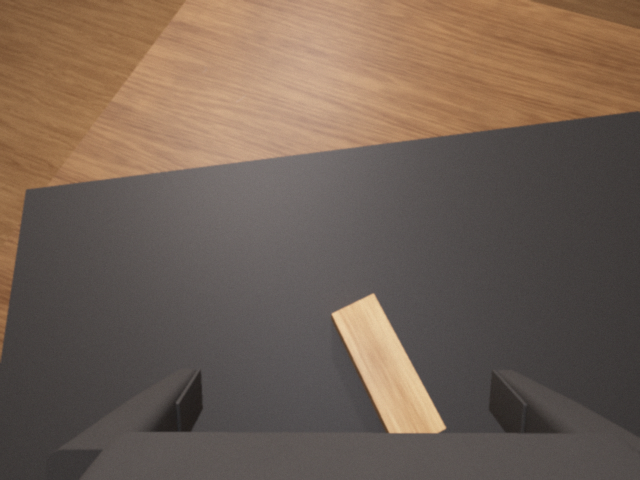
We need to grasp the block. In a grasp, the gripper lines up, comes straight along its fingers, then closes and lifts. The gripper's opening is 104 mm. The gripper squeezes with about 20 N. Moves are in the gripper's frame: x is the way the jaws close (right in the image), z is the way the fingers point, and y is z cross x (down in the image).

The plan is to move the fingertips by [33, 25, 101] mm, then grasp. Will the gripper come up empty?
Yes

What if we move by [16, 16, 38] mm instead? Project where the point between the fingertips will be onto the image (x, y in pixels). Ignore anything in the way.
[374, 376]

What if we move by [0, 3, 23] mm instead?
[342, 367]

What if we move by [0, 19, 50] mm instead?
[338, 368]

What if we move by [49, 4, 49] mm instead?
[438, 342]

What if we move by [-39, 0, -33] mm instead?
[210, 456]

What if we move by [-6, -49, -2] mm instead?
[330, 256]

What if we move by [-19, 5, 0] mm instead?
[292, 402]

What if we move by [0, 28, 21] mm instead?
[341, 421]
